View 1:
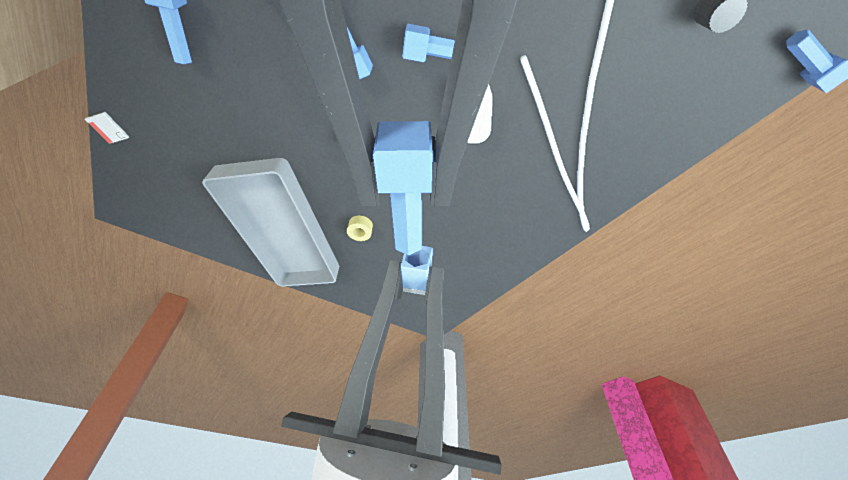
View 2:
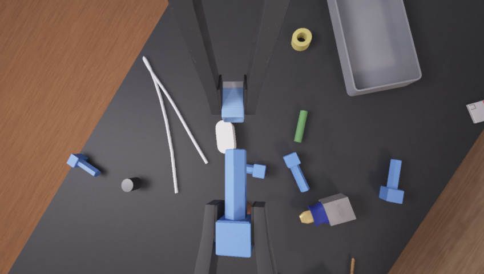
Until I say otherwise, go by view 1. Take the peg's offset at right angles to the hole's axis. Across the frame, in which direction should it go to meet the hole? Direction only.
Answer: right
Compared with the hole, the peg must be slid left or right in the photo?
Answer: Right
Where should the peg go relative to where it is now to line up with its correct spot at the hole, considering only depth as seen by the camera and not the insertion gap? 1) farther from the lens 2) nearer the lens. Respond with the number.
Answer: 1
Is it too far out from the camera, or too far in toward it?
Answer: Too far in toward the camera, 10 mm.
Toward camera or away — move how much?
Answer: 10 mm away from the camera.
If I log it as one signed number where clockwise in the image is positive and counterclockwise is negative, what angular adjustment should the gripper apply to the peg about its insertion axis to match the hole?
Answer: 11°
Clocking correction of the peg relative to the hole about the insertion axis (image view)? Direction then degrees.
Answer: CW 11 deg
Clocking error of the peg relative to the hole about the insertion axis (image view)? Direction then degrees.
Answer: CCW 11 deg
